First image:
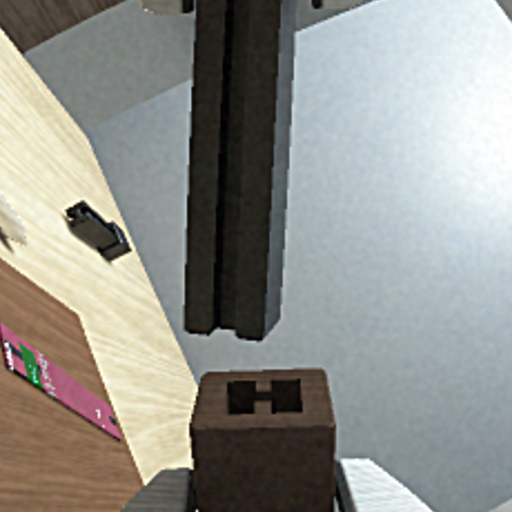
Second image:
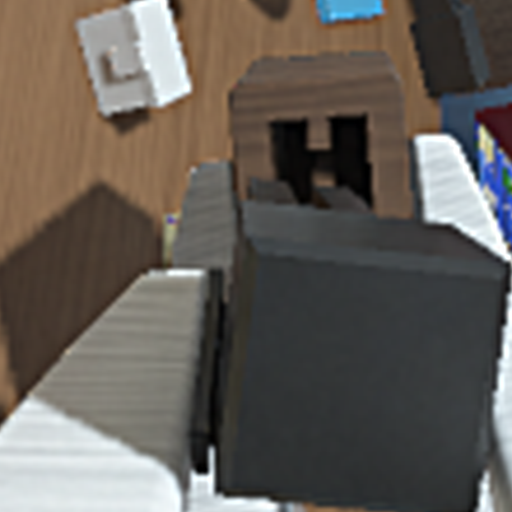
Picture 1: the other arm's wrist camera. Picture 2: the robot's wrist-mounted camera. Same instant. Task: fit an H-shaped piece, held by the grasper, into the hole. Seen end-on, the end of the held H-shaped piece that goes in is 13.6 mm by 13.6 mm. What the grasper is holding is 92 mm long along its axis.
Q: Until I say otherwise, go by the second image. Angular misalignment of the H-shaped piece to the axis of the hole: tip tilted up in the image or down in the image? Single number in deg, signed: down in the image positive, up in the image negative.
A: +4.9
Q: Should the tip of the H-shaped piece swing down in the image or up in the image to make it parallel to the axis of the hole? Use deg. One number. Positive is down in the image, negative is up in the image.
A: -4.9
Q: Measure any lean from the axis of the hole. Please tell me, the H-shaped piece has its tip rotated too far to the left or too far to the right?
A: Too far to the left.
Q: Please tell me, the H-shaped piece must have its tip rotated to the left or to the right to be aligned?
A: To the right.
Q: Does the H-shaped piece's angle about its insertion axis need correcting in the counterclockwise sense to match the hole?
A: Yes.
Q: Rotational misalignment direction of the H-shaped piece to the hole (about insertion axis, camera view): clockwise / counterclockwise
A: clockwise
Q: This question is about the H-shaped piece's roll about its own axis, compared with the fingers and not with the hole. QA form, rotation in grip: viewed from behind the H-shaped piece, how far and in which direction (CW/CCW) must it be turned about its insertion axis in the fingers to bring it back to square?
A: 9.3° CCW
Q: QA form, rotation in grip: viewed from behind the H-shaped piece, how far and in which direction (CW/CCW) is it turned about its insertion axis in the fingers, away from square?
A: 9.3° CW
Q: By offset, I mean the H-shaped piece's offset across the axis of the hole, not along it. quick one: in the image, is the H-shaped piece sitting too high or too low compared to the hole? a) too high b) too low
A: b
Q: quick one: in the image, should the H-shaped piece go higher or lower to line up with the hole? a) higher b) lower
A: a
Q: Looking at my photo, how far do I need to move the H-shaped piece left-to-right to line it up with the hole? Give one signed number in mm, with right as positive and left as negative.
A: +4 mm
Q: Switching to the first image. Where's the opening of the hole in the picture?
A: (262, 396)
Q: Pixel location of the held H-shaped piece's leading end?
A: (233, 328)
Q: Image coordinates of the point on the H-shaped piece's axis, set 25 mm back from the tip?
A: (240, 182)
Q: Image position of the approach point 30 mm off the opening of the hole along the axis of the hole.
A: (255, 240)
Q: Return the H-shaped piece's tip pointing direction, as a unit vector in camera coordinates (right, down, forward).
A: [-0.05, 0.97, 0.24]
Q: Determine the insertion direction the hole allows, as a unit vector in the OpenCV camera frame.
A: [0.05, 0.95, 0.31]
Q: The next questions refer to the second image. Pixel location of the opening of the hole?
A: (321, 165)
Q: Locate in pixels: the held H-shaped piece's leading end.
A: (292, 231)
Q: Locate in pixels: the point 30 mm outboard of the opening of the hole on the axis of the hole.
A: (317, 203)
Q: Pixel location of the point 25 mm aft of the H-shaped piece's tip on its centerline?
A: (304, 256)
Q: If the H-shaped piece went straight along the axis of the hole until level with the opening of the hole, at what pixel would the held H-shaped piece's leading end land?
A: (296, 209)
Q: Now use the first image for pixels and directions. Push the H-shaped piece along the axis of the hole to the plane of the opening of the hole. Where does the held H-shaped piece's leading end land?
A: (239, 411)
